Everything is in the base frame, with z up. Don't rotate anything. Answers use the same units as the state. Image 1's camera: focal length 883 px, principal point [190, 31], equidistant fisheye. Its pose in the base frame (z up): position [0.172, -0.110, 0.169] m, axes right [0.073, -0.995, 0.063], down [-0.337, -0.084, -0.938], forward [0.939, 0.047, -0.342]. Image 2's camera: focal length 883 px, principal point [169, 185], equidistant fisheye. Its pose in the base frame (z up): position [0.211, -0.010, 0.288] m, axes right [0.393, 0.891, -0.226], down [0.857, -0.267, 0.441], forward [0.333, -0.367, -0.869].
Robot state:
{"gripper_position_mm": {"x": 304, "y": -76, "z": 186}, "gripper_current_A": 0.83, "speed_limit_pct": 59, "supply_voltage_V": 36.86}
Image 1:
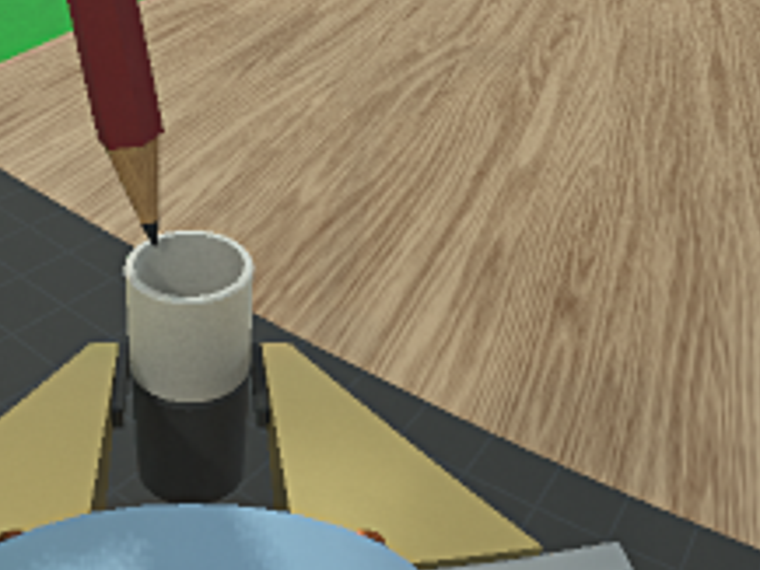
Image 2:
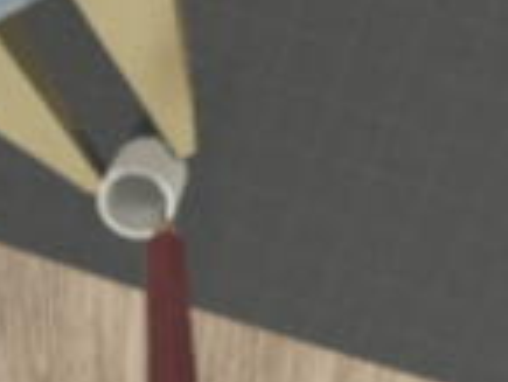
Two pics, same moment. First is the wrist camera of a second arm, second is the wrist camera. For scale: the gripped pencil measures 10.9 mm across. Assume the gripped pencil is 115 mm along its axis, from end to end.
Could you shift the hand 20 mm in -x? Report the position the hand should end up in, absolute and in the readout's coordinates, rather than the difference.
{"x": 284, "y": -76, "z": 186}

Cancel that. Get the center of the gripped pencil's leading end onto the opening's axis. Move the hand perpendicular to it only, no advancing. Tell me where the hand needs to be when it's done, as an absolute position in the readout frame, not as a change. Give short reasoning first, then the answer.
Now at {"x": 304, "y": -76, "z": 186}
Move by {"x": -5, "y": -6, "z": 0}
x: 304 - 5 = 299
y: -76 - 6 = -82
z: 186 + 0 = 186
Answer: {"x": 299, "y": -82, "z": 186}

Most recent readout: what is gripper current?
0.83 A
